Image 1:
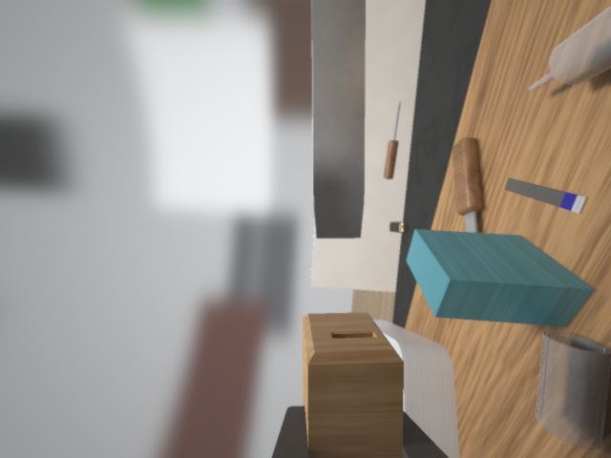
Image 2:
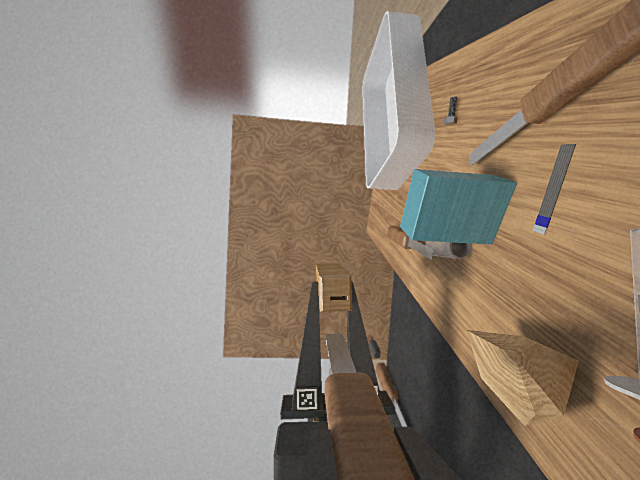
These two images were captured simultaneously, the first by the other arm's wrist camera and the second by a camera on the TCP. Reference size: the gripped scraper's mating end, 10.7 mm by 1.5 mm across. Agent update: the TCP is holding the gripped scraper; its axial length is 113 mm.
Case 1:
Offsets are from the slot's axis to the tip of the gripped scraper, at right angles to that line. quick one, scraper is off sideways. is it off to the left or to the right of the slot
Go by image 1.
to the left
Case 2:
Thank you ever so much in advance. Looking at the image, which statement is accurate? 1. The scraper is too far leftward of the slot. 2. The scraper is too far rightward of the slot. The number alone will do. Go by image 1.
1
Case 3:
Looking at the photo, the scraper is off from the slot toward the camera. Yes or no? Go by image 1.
Yes
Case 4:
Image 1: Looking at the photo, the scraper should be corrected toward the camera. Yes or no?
No
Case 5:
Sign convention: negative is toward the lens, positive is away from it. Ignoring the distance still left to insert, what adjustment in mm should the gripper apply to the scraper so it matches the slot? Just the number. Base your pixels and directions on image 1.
15.7
